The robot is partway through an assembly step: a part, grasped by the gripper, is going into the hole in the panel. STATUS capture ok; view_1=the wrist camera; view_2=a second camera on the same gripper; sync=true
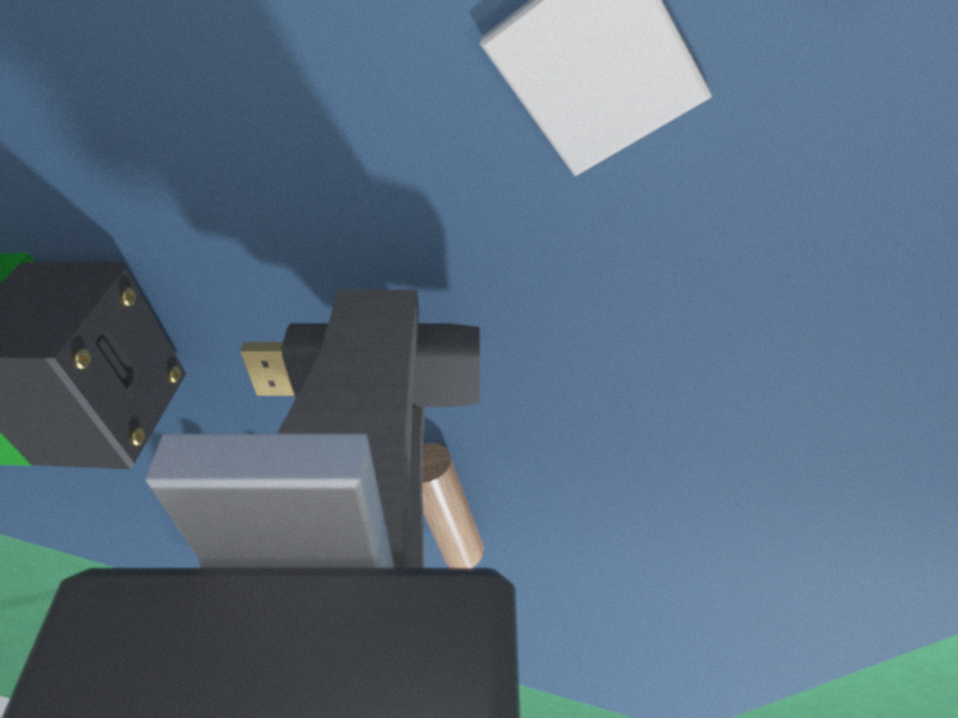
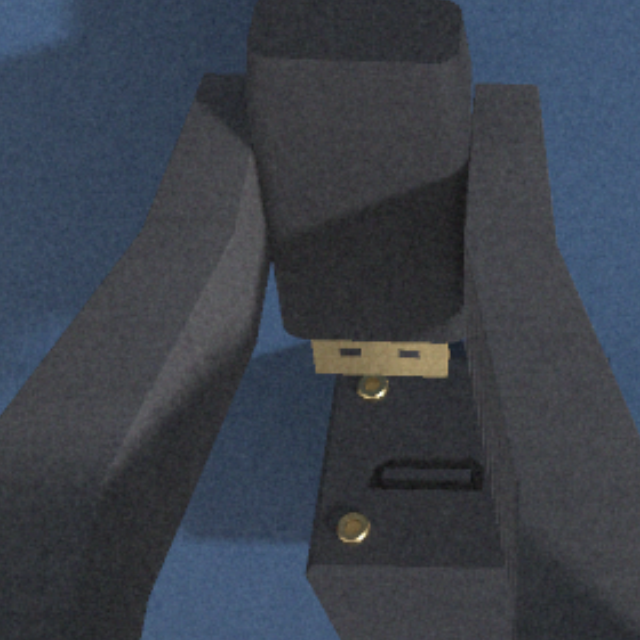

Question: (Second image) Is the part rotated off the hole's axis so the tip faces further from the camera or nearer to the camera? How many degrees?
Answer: 4° nearer
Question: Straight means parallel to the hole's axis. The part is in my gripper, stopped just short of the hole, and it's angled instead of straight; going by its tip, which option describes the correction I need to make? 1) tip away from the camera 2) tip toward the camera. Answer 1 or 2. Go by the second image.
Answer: 1
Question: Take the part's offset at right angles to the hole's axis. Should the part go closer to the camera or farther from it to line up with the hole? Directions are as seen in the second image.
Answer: Farther
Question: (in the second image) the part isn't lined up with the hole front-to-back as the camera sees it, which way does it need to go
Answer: back, away from the camera
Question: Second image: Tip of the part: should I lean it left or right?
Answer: Right.
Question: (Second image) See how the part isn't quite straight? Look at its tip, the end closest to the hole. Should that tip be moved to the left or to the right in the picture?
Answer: Right
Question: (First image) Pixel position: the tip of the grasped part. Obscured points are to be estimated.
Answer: (250, 366)
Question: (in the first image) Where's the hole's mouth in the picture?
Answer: (117, 358)
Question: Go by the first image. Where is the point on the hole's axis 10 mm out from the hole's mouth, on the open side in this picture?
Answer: (158, 359)
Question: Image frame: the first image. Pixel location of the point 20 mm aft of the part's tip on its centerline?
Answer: (345, 366)
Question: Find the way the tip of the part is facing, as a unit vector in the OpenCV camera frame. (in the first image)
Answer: [-1.00, 0.00, 0.00]
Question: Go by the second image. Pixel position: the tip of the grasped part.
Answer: (383, 359)
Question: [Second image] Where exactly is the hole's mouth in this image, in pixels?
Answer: (426, 471)
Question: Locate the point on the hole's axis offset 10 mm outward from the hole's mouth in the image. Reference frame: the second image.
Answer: (414, 435)
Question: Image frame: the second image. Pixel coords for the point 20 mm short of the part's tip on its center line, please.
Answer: (373, 241)
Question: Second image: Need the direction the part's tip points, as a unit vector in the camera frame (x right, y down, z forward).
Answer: [-0.05, 0.67, 0.74]
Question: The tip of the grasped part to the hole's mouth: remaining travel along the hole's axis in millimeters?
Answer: 31.9 mm
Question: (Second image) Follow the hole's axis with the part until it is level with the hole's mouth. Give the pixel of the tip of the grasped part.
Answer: (424, 483)
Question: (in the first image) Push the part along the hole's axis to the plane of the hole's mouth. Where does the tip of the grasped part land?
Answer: (113, 363)
